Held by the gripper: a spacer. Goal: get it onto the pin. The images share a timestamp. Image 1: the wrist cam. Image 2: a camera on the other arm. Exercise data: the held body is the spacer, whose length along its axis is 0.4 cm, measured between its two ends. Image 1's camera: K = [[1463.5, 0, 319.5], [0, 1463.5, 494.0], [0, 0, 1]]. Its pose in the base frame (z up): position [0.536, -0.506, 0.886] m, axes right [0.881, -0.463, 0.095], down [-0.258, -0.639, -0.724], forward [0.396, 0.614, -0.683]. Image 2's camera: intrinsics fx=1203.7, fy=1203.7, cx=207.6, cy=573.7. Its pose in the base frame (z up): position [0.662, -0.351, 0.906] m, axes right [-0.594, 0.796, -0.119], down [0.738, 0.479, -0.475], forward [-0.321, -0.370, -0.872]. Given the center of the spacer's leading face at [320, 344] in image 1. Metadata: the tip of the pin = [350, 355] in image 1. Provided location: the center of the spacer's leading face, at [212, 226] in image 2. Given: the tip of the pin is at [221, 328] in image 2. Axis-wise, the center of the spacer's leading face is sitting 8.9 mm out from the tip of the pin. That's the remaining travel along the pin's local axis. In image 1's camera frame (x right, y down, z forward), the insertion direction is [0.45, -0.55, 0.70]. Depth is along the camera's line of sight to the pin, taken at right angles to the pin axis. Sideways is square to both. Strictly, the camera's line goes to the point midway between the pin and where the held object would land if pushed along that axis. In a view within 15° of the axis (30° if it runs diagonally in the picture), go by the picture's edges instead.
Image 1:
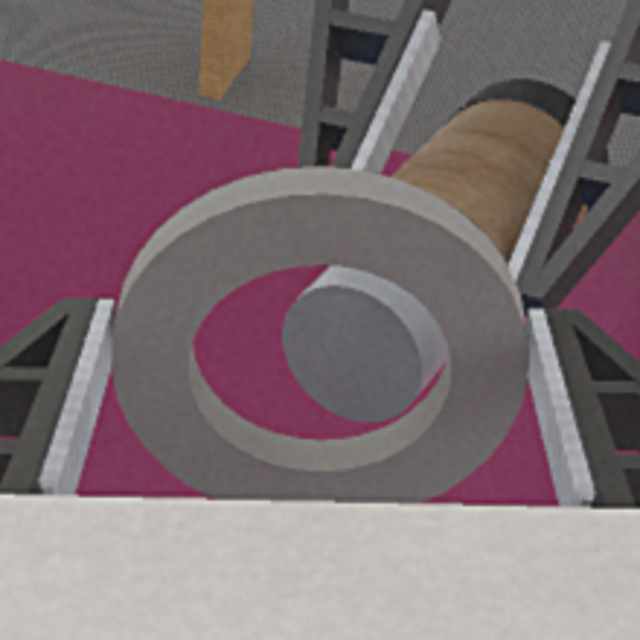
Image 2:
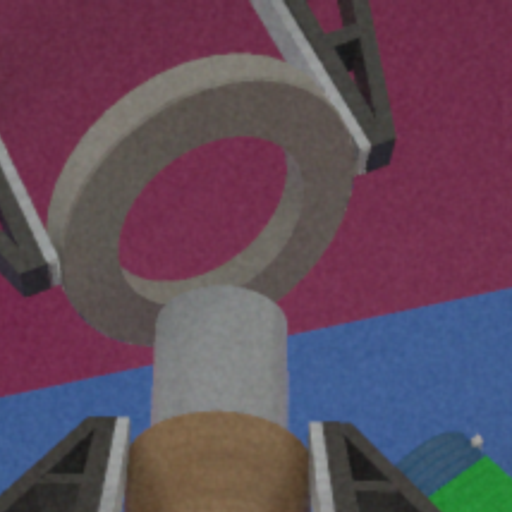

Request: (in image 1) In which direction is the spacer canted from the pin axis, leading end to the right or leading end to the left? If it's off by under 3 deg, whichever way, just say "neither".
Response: Left

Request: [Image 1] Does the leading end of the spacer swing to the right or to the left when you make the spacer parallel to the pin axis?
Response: Right

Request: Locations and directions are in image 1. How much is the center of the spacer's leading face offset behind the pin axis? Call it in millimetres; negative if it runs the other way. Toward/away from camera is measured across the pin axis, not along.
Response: -6.2

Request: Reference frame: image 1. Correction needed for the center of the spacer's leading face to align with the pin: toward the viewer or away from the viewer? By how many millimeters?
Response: Away, 6.2 mm
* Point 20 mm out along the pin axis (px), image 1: [248, 467]
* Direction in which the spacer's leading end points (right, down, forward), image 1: [0.01, -0.69, 0.73]
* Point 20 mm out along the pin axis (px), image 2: [224, 193]
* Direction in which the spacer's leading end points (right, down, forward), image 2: [0.42, 0.77, -0.48]
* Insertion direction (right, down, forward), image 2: [-0.02, 0.90, -0.44]
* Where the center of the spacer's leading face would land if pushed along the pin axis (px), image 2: [210, 290]
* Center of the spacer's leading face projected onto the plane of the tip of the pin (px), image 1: [364, 298]

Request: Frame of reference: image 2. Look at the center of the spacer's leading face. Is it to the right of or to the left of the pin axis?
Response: Left

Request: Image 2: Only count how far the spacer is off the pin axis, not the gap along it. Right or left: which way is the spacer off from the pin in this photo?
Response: It's off to the left.
